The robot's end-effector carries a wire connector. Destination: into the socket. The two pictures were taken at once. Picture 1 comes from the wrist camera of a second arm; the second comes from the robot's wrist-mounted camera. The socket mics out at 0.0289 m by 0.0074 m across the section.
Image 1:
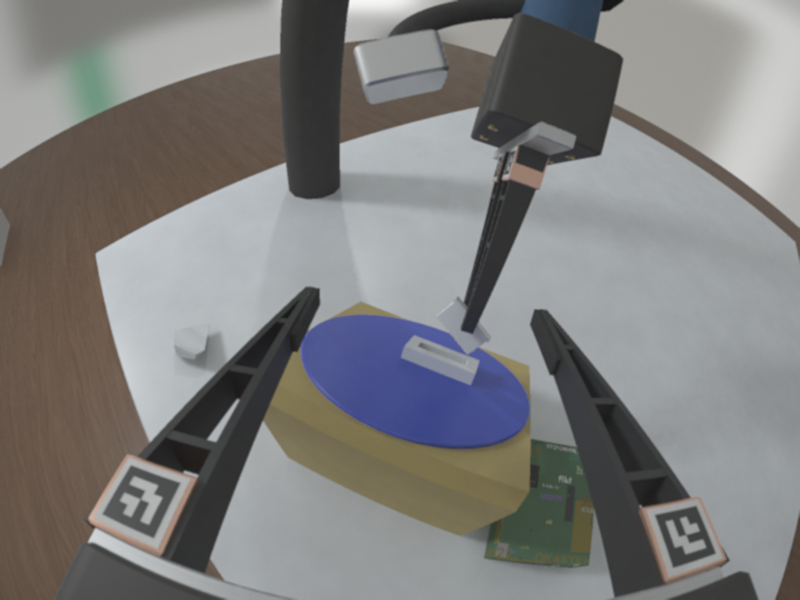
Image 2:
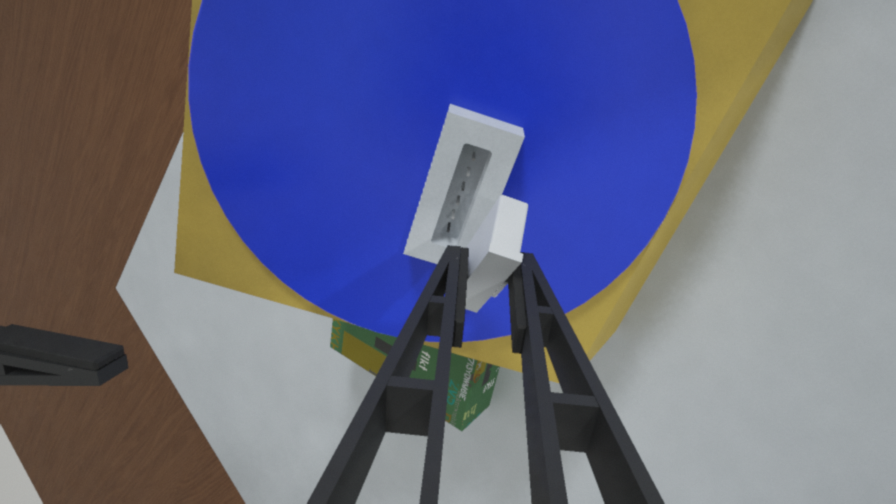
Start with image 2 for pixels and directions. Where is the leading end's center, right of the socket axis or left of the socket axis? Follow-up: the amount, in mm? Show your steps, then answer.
Leading end at (493, 229), socket at (460, 199)
Gap along the axis ≈ 9.2 mm
Pushed straight in, it lands at (493, 212)
Its miss has a component of 33.6 px right
Scale that way ≈ 3.93 px/mm
Offset = 33.6 / 3.93 = 8.5 mm
Answer: right, 8.5 mm
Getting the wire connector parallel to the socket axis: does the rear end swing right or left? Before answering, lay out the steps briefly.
Leading end at (493, 229)
10 mm back along its center line: (486, 264)
If it were straight, that would be at (493, 249)
The difference has a component of 6.6 px left
At about 4.39 px/mm, that's 6.6 / 4.39 = 1.5 mm
Its rear end leans asin(1.5 / 10) = 9° that way, so its leading end points right
Answer: right
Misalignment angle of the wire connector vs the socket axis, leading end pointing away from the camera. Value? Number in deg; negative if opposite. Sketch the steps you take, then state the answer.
If it were straight, the wire connector would be seen about 27° from end-on
It's seen about 57° from end-on
Its rear end leans 57 - 27 = 30° away from the camera, so its leading end points toward the camera
Answer: -30
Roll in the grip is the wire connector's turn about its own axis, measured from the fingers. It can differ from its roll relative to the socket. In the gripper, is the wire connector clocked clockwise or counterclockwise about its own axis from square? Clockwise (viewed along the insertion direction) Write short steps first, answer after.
Across its leading end, its midline runs from (480, 224) to (506, 233)
Square in the fingers, that would run from (479, 226) to (507, 231)
So it's rolled about 14° clockwise
Answer: clockwise
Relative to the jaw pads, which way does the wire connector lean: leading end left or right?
right
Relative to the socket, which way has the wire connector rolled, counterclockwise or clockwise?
clockwise
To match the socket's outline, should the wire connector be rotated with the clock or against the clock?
against
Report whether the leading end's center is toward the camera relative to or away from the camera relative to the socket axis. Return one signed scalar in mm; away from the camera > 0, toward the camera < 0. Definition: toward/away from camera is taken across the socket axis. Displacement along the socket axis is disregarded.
3.5
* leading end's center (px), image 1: (453, 334)
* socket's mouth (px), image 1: (443, 353)
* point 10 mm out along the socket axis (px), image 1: (449, 337)
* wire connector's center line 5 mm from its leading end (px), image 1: (459, 329)
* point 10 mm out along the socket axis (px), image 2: (458, 216)
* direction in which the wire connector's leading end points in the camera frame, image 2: [0.21, -0.84, 0.50]
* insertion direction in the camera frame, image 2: [0.06, -0.49, 0.87]
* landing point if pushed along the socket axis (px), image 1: (447, 348)
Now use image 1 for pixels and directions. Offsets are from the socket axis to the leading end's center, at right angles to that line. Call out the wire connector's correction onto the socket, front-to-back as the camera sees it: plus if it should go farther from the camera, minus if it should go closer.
-9.1 mm
